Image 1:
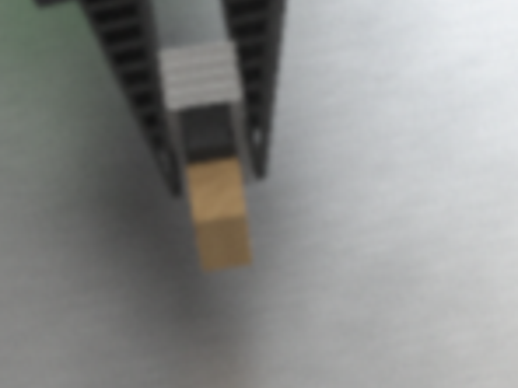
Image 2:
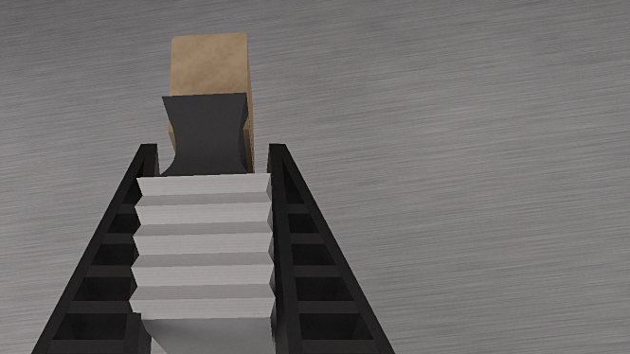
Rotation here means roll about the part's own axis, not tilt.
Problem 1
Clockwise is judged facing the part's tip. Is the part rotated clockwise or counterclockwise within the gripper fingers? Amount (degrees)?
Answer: Clockwise, 6 deg

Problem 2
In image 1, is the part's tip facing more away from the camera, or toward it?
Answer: Toward
